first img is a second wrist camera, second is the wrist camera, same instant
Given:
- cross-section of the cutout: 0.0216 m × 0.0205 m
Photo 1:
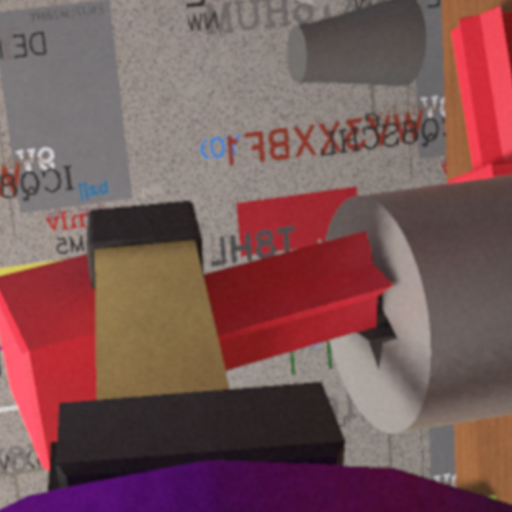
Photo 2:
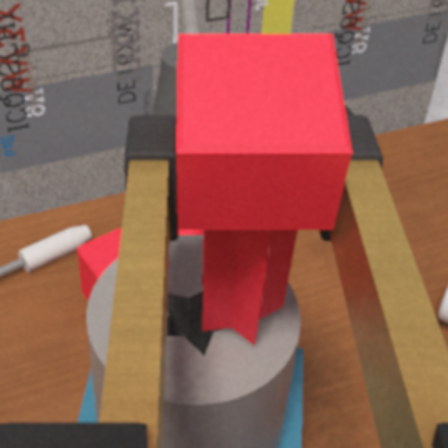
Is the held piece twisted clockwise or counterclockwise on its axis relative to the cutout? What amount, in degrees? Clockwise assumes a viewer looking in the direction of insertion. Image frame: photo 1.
Counterclockwise, 7°
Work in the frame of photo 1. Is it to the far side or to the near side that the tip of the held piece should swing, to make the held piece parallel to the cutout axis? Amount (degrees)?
Near side, 8°
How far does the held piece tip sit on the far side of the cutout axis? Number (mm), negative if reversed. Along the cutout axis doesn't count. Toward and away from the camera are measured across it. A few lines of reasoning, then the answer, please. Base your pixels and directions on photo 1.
Photo 1: tip at x=363, y=276, cutout at x=372, y=318
Photo 2: tip at x=238, y=307, cutout at x=194, y=317
Let g be the gap along the axis, d the offset away from photo 1's camera, and s the offset downward in photo 1
s ≈ -9.1 mm
In photo 1 it looks 0.4 mm out along the axis: 0.92 g + 0.4 d + 0.01 s = 0.4
In photo 2 it looks 10.3 mm across the axis (right is positive): -0.59 d - 0.81 s = 10.3
Solving: g = 2.7 mm, d = -5.0 mm
Answer: -5.0
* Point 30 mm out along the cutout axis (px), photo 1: x=236, y=339
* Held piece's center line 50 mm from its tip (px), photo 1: x=140, y=338
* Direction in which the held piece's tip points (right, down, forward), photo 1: [0.94, -0.25, 0.22]
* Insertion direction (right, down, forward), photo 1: [0.99, -0.15, 0.08]
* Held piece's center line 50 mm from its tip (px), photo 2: x=250, y=179
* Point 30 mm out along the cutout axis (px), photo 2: x=198, y=229
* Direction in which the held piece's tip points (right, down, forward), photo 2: [0.00, 0.63, 0.78]
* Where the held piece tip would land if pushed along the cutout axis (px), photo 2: x=237, y=314
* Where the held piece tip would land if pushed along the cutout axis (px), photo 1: x=376, y=274
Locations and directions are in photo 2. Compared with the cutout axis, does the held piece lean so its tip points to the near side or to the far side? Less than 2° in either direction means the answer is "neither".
Far side
